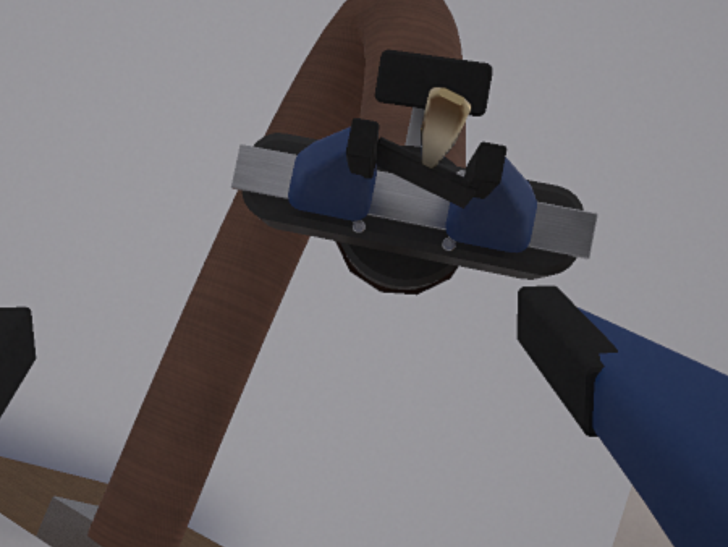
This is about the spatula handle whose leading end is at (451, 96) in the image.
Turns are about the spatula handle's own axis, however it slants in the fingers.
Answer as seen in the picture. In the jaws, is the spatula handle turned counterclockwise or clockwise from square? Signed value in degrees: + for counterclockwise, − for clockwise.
-16
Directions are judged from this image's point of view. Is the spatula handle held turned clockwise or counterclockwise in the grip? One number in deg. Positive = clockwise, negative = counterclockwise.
16
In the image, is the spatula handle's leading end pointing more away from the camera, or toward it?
Toward
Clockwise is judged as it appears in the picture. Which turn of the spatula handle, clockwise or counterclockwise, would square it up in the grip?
Counterclockwise
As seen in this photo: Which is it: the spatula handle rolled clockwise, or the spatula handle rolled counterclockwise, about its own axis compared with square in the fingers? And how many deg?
Clockwise, 16°
